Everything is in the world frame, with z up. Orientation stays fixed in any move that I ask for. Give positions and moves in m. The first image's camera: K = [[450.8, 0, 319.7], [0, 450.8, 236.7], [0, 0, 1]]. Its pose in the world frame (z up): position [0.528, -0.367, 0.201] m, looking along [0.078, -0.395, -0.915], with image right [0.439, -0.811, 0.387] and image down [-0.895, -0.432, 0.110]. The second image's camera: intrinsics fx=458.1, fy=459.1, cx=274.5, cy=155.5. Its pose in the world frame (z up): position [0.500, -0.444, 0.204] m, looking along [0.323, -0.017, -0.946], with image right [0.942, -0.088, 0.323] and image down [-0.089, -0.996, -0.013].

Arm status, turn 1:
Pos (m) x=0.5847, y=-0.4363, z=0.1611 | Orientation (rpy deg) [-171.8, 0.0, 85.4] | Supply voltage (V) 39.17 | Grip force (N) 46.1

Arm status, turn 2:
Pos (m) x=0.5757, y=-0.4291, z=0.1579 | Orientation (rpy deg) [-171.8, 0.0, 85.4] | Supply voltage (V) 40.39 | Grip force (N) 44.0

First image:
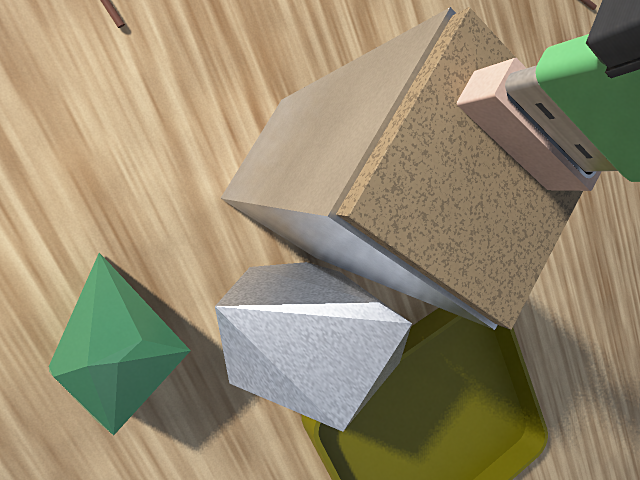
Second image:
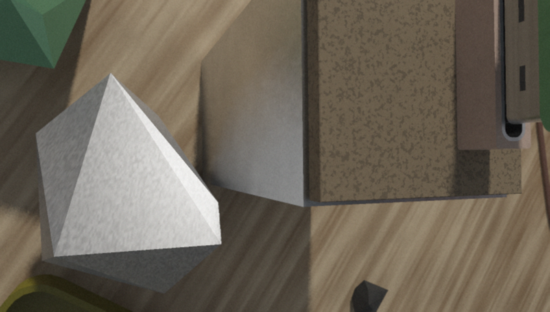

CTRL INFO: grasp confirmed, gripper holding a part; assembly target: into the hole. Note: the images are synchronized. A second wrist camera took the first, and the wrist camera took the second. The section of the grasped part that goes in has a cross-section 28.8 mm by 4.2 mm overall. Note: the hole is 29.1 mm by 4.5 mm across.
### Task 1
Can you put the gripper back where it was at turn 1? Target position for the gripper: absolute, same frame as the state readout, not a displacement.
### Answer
x=0.5847, y=-0.4363, z=0.1611
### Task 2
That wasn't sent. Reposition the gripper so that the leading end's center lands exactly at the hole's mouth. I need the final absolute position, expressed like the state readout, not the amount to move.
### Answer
x=0.5765, y=-0.4316, z=0.1568
